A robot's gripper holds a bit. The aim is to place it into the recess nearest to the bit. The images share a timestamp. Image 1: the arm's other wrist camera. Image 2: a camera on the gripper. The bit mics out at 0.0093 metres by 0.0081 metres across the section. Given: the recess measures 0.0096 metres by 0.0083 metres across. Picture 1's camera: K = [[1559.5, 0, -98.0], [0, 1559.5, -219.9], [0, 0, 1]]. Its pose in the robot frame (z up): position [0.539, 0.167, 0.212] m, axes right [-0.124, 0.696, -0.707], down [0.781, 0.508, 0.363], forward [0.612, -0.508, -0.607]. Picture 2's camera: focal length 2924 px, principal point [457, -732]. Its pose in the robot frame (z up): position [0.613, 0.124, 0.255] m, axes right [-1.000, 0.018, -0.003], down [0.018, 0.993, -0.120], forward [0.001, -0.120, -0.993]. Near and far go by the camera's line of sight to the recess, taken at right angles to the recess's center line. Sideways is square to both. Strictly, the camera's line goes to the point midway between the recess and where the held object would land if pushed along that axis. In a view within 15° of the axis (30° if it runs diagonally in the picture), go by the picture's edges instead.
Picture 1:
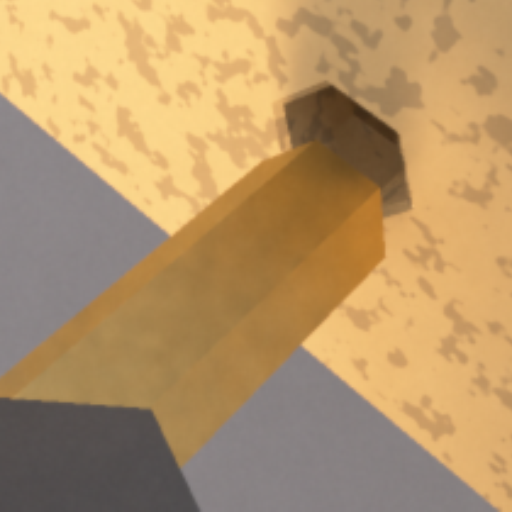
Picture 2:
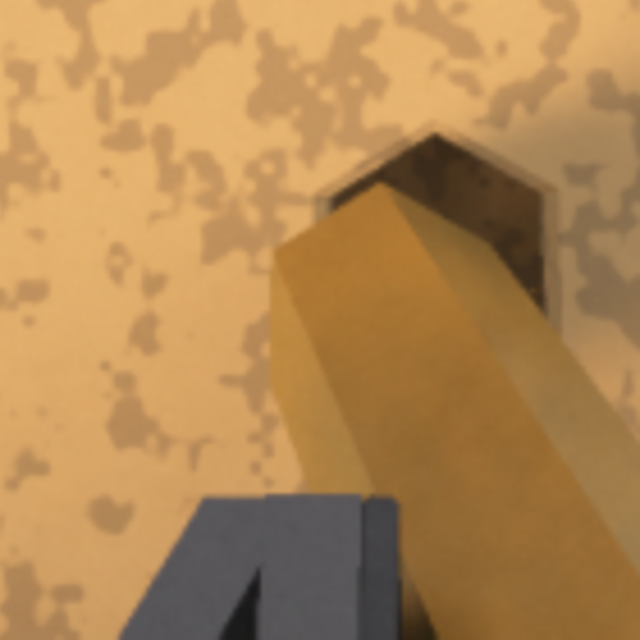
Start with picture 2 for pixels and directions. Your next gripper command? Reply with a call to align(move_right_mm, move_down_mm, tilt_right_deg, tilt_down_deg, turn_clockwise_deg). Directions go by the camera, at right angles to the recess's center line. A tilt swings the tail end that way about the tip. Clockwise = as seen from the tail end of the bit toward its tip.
align(2.1, -1.1, -10, -1, -1)
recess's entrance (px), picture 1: [340, 154]
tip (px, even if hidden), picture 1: [326, 204]
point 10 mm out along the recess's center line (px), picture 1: [250, 239]
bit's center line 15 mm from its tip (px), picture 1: [201, 319]
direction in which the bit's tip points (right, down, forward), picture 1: [0.66, -0.24, 0.71]
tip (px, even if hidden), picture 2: [378, 308]
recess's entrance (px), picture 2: [436, 265]
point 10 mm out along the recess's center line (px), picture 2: [433, 328]
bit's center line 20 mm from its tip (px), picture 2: [467, 474]
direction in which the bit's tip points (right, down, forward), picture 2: [-0.16, 0.10, 0.98]
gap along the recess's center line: 2.1 mm
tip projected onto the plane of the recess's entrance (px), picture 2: [379, 295]
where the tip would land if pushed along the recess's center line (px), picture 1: [344, 186]
